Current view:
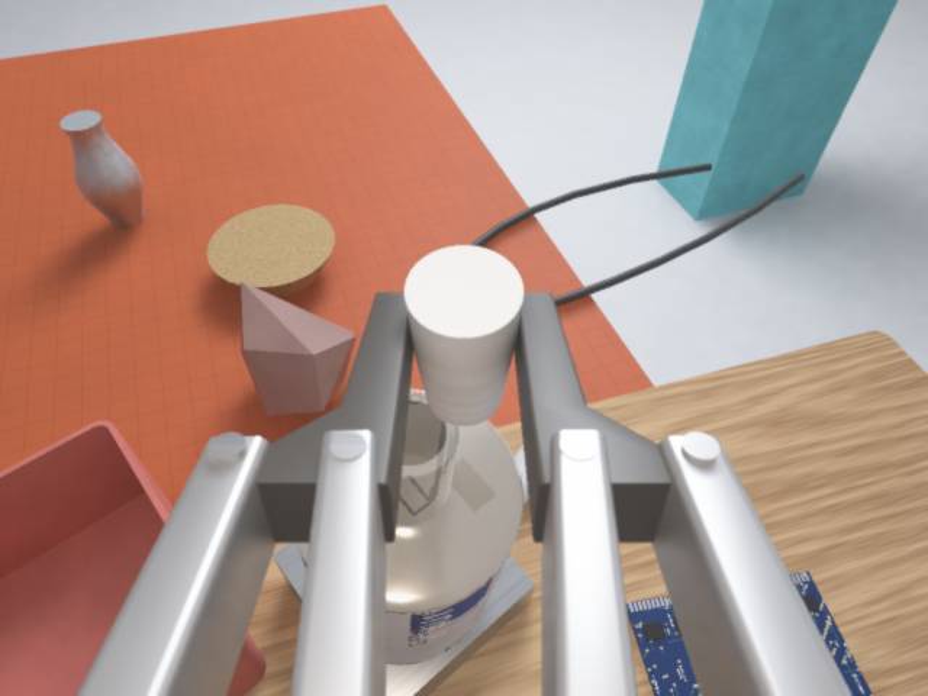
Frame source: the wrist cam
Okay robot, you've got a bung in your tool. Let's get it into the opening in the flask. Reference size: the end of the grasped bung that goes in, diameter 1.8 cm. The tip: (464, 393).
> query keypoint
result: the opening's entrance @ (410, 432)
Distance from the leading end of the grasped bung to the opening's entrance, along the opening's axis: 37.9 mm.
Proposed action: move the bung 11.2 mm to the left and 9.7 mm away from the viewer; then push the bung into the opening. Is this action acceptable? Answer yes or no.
No. Swing the bung's tail end 5° to the right, pivoting on its tip. Then make that move, and slide it straight in.
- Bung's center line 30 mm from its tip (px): (464, 299)
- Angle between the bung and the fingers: 73°
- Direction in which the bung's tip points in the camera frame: [0.00, 0.57, 0.82]
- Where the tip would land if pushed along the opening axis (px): (450, 470)
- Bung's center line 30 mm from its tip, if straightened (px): (480, 299)
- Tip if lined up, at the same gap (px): (414, 348)
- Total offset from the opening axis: 14.8 mm
